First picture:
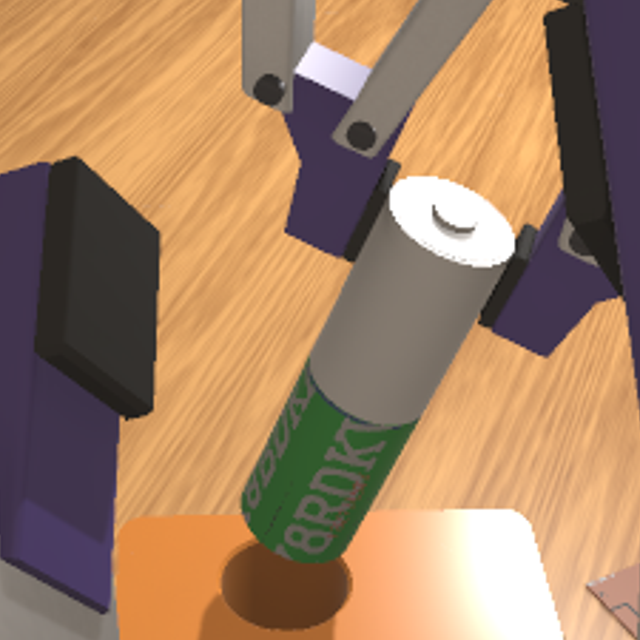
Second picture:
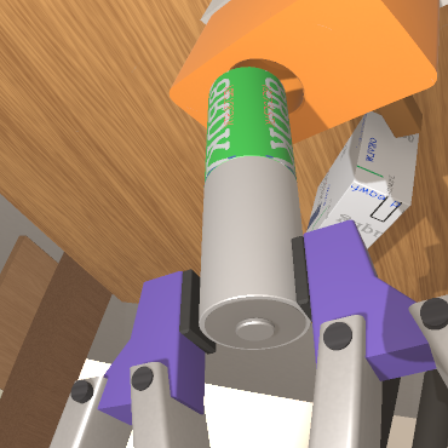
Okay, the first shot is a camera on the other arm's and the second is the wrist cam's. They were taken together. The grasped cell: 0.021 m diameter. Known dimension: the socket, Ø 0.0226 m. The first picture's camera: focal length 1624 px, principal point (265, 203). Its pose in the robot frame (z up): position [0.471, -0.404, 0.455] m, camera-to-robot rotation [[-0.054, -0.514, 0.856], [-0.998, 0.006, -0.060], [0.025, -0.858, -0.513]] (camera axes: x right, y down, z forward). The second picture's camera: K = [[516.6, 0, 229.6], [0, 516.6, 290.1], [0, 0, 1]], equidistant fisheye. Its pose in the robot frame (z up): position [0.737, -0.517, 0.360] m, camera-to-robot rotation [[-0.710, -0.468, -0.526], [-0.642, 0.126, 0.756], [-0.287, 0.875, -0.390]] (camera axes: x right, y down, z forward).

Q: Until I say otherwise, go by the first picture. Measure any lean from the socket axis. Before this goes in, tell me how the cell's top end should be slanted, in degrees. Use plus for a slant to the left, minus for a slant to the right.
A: +18.1°

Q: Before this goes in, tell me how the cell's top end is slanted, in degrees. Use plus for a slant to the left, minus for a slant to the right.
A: -18.1°

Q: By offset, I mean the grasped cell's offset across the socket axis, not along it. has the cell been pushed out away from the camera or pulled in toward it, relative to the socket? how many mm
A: pushed out away from the camera, 5.7 mm

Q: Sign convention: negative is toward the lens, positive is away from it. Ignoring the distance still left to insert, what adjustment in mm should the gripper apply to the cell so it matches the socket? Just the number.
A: -5.7

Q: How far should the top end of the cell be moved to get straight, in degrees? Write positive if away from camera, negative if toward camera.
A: +4.9°

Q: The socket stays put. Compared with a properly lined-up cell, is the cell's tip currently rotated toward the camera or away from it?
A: The tip is rotated 4.9° away from the camera.

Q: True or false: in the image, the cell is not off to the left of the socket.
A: True

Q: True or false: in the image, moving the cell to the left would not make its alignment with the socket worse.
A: True
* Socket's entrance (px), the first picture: (284, 580)
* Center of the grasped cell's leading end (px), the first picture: (295, 517)
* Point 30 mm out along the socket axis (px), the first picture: (290, 448)
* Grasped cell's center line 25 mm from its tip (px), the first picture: (346, 420)
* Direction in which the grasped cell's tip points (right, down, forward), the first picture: [-0.33, 0.76, 0.56]
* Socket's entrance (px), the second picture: (264, 90)
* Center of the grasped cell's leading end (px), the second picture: (247, 97)
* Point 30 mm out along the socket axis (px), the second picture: (235, 167)
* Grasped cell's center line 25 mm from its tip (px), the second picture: (249, 159)
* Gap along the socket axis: 9.7 mm
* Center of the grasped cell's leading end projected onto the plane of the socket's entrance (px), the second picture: (256, 75)
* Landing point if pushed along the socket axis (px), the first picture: (294, 558)
